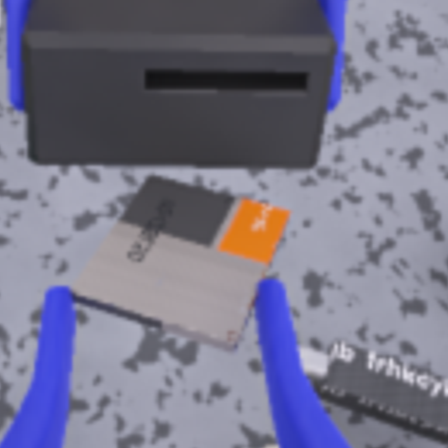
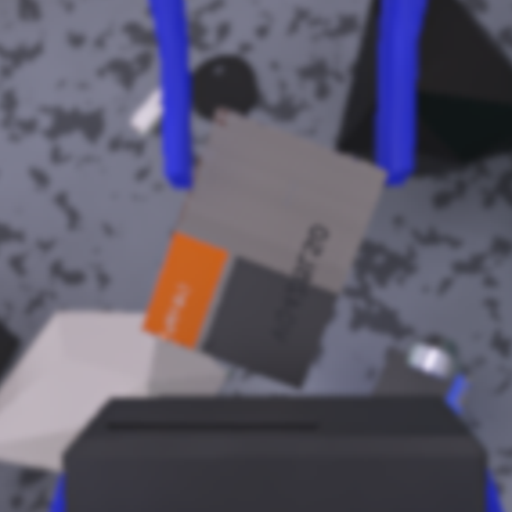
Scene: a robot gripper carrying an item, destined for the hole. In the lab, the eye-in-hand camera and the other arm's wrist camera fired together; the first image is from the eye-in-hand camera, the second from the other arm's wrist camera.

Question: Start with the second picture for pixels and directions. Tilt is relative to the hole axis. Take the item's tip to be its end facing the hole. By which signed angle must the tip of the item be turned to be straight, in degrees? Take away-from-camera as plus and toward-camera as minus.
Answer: -3°

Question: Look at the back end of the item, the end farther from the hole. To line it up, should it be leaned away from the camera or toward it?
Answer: Away

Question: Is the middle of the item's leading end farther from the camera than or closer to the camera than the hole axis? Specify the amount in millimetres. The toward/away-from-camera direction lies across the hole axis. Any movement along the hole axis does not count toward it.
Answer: farther, 18.7 mm

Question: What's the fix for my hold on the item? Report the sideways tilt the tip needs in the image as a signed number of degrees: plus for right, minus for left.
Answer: 21°

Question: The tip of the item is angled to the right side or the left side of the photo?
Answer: It is angled to the left side.

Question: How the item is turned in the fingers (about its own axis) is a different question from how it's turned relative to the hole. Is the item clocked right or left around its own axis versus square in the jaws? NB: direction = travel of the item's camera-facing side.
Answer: left
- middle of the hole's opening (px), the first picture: [225, 82]
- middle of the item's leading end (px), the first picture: [218, 196]
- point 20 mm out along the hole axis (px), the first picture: [238, 151]
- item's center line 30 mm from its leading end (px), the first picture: [154, 312]
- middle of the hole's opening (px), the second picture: [211, 424]
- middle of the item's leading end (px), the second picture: [221, 359]
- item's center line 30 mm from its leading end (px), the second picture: [298, 153]
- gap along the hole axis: 4.4 mm
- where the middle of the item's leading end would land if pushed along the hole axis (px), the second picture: [222, 390]
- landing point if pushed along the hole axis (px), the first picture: [216, 180]

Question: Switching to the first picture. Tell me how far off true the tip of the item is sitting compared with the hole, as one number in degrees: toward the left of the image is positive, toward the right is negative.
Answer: -21°

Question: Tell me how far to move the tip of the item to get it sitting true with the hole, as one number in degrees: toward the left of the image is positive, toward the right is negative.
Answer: 21°
